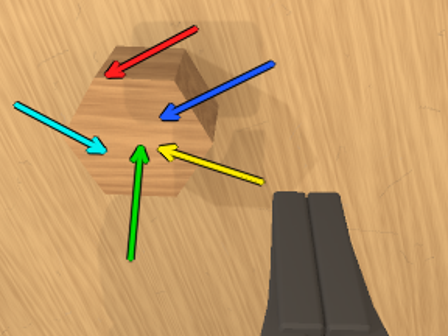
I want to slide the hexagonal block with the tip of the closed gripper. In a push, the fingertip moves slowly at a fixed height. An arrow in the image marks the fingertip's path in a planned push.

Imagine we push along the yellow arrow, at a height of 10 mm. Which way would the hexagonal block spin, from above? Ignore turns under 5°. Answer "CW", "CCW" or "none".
CW
